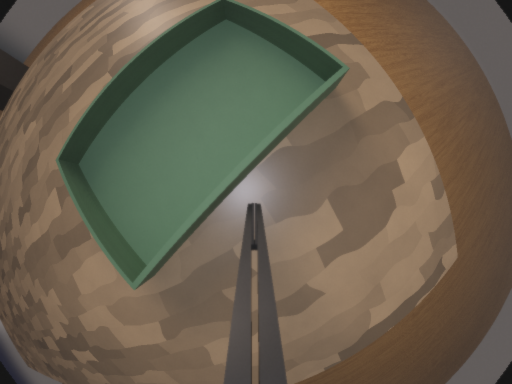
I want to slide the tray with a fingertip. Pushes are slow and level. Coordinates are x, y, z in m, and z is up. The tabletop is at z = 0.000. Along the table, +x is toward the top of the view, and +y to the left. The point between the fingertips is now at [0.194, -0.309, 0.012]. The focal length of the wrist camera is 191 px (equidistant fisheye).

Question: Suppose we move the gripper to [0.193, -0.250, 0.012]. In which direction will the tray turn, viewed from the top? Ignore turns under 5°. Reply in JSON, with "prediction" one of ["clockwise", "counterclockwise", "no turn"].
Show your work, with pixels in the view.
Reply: The push goes from [254, 206] to [166, 206].
In the view, it goes mostly left.
The center of mass is at [180, 113].
The push's line passes below the center of mass.
Pushing left, below the center of mass, turns it clockwise.
Answer: {"prediction": "clockwise"}

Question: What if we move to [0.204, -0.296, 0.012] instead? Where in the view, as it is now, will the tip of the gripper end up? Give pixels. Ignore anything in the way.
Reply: [233, 190]
